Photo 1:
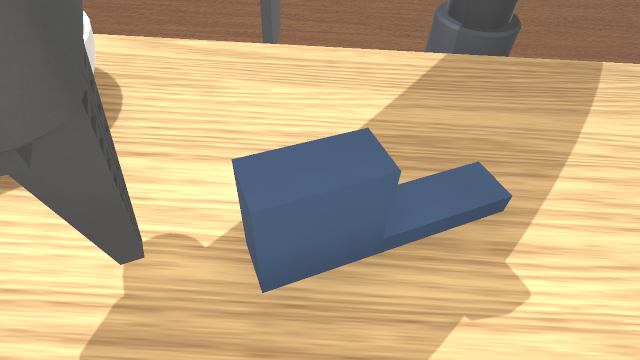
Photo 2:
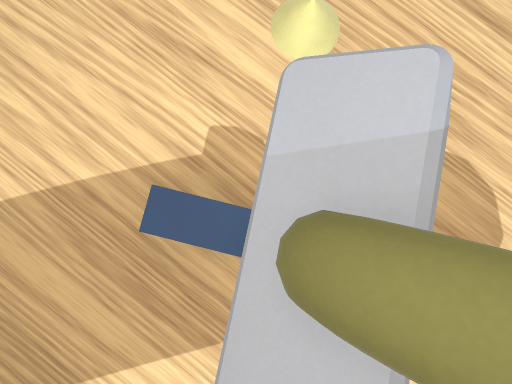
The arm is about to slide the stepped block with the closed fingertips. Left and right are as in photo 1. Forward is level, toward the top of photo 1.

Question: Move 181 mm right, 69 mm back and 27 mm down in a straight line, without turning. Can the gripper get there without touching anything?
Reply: Yes.
